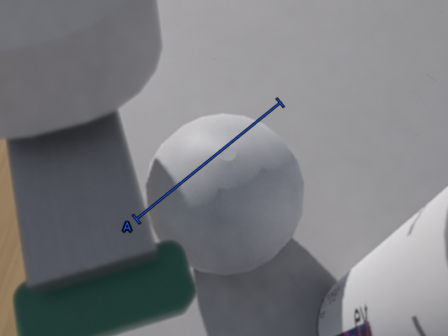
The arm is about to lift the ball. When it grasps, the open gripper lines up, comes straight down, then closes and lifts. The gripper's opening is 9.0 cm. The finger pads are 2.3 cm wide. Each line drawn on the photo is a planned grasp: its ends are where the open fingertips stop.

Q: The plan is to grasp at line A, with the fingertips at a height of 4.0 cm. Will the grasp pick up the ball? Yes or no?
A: Yes
